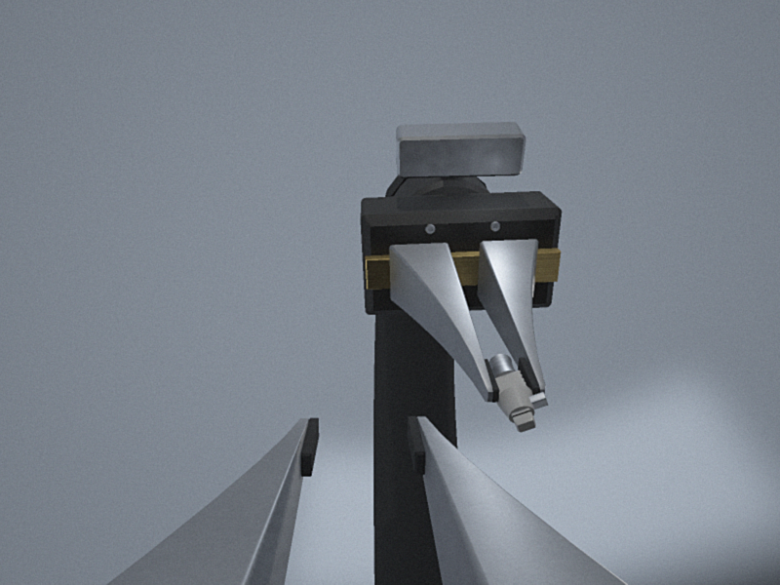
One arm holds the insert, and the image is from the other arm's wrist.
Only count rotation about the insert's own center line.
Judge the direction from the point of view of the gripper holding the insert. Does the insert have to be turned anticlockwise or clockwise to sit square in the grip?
anticlockwise

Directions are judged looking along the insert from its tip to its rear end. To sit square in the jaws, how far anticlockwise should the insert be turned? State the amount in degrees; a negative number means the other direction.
-20
